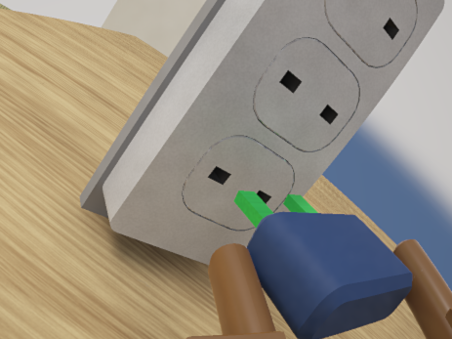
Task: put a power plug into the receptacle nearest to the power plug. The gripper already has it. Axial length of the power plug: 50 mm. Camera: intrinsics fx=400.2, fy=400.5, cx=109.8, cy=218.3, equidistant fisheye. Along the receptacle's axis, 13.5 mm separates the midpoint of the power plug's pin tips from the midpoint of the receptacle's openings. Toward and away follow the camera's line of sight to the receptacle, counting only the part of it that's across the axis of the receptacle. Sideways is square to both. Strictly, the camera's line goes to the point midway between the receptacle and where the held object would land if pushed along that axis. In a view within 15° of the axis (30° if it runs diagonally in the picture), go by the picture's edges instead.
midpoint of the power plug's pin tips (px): (268, 197)
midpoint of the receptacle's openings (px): (241, 187)
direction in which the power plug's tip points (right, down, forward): [-0.28, -0.61, 0.74]
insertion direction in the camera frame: [-0.14, -0.62, 0.77]
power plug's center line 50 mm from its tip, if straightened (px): (348, 317)
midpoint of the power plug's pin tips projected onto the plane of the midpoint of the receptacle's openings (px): (251, 174)
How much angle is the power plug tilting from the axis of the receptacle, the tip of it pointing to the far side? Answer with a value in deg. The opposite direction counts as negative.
-6
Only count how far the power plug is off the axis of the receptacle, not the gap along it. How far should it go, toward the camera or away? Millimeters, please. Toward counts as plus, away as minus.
-2.1 mm
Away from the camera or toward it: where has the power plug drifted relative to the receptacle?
Toward it
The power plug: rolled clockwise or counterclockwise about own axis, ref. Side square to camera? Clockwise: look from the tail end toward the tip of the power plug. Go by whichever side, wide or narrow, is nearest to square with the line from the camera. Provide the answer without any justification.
counterclockwise
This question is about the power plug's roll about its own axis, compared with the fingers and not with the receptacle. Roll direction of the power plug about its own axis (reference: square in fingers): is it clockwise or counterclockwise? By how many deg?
clockwise, 14°
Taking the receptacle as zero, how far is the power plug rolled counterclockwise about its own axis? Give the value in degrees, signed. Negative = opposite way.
16
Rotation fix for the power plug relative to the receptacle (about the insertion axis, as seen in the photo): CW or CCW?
CW
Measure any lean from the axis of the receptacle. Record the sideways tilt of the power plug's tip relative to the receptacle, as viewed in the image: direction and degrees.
Left, 6°
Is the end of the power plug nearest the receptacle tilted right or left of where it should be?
left
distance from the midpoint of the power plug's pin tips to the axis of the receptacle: 6.0 mm
